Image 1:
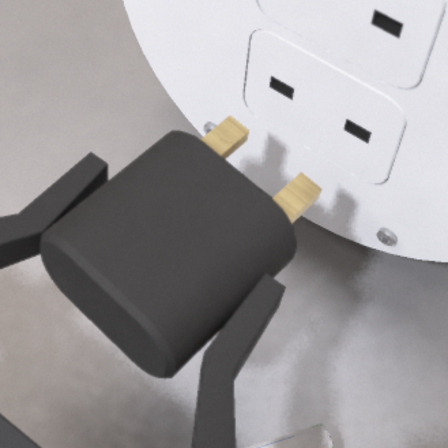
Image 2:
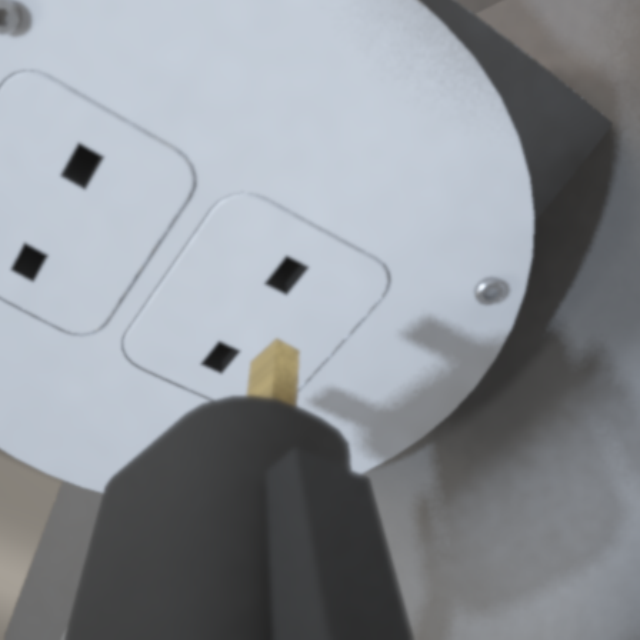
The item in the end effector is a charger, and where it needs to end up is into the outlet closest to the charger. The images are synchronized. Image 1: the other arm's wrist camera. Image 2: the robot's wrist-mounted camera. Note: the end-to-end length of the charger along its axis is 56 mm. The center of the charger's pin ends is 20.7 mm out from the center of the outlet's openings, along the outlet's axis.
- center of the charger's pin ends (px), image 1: [274, 154]
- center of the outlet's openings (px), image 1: [318, 109]
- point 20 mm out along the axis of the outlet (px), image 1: [274, 162]
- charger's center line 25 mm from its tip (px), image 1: [202, 218]
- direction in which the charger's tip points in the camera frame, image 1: [0.69, -0.54, 0.48]
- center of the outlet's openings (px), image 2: [252, 318]
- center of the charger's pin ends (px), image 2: [231, 391]
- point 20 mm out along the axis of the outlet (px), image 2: [253, 398]
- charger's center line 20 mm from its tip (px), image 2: [216, 502]
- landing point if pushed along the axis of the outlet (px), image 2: [233, 309]
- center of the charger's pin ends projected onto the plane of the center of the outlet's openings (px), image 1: [321, 99]
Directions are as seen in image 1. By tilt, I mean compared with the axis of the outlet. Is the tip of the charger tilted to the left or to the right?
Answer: The tip is tilted to the right.
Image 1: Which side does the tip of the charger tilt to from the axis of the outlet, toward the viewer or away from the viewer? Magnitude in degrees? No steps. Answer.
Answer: 0.3 deg away
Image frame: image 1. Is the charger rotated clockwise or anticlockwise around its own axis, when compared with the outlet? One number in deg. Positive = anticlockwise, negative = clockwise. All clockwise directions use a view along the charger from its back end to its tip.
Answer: -3.3
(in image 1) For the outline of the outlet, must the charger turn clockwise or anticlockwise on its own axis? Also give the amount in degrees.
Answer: 3.3 deg anticlockwise
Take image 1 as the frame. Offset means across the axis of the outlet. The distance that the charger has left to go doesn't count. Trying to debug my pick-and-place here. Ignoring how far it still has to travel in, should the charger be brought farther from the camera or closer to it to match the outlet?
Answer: Farther
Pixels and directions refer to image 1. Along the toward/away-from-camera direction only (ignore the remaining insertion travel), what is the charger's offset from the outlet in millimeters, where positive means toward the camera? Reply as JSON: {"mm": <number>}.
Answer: {"mm": 3.8}
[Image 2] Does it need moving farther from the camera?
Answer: Yes.
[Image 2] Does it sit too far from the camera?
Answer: No.
